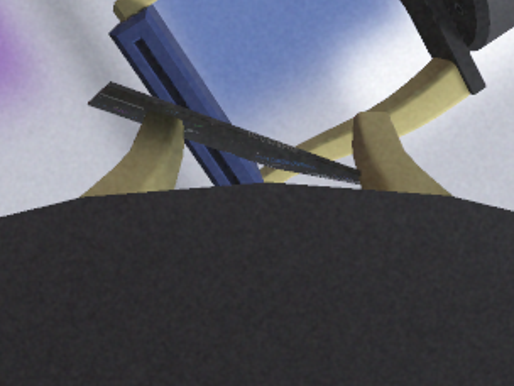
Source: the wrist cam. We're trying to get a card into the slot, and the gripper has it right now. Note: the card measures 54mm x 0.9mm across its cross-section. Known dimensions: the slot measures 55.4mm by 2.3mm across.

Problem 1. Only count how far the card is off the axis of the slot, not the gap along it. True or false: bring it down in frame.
False
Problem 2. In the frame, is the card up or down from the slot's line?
It's down from the line in the frame.
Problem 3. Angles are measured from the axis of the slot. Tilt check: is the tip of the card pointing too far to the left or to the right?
left
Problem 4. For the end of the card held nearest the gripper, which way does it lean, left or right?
right
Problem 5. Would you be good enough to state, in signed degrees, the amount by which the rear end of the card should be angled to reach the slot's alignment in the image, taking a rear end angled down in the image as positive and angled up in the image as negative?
+13°
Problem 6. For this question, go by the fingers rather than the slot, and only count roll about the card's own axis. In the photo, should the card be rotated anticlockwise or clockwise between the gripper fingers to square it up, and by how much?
It should be rotated 19° anticlockwise between the fingers.
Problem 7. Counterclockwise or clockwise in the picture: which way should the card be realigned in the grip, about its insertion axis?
counterclockwise
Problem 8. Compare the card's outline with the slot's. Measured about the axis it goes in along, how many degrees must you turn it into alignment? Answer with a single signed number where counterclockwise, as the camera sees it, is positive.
-37 degrees
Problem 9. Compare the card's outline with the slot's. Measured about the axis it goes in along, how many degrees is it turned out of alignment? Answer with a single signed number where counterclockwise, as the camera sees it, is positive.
+37 degrees
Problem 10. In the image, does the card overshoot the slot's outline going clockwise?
No.
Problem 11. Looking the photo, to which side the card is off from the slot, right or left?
Left
